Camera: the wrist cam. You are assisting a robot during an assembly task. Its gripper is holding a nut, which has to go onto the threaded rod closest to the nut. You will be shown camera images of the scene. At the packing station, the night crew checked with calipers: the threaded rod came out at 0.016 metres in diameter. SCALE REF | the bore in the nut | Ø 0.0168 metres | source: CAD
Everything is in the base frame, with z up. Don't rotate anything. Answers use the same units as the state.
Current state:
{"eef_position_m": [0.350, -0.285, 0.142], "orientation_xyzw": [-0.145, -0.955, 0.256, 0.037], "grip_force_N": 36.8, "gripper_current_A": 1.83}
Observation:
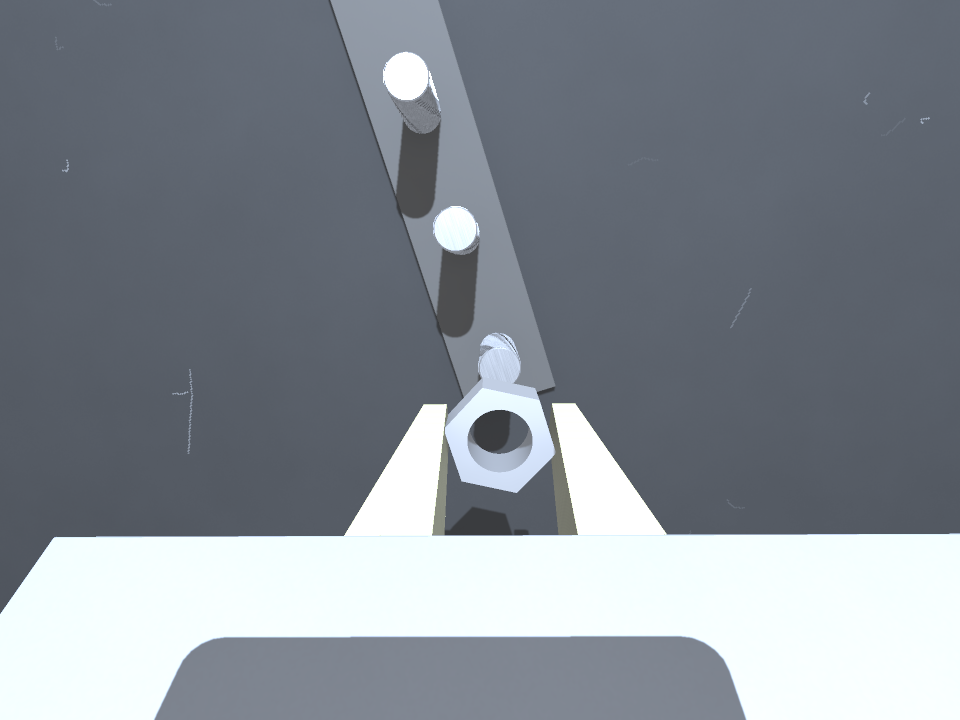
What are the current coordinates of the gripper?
[0.350, -0.285, 0.142]
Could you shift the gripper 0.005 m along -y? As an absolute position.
[0.350, -0.290, 0.142]
